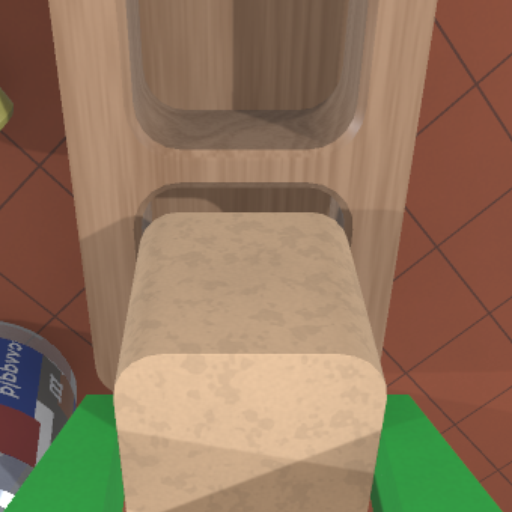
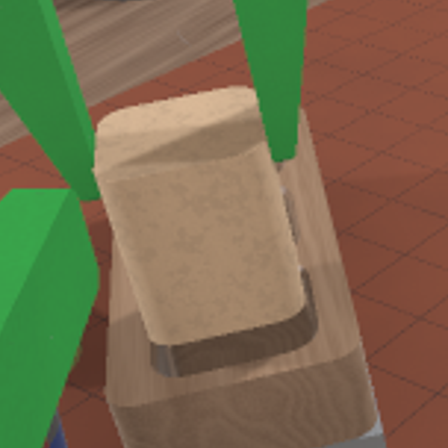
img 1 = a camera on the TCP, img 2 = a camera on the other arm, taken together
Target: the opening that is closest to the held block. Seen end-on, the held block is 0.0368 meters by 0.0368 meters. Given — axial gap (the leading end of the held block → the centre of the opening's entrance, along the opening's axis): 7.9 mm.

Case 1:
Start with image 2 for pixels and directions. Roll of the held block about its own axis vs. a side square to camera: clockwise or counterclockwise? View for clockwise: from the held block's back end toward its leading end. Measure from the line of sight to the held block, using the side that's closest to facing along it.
clockwise

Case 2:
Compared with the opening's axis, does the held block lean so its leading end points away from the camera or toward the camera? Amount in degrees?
0.0°

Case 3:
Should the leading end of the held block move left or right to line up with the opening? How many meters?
0.0000 m

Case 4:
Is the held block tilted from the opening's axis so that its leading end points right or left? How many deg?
0.0°

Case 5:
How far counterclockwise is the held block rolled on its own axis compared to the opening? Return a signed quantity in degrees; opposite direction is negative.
0.0
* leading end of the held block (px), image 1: (242,307)
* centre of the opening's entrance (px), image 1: (242,284)
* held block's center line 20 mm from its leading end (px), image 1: (245,368)
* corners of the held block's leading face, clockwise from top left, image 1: (136,211), (352,212), (333,387), (149,387)
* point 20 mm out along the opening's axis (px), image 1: (244,341)
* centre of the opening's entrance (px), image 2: (232,317)
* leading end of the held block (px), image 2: (225,290)
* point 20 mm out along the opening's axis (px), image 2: (213,248)
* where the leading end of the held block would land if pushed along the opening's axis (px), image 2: (232,317)
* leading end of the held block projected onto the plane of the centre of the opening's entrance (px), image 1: (242,285)

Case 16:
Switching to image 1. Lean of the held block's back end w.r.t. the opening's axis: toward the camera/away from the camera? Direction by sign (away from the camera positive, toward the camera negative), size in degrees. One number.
0.0
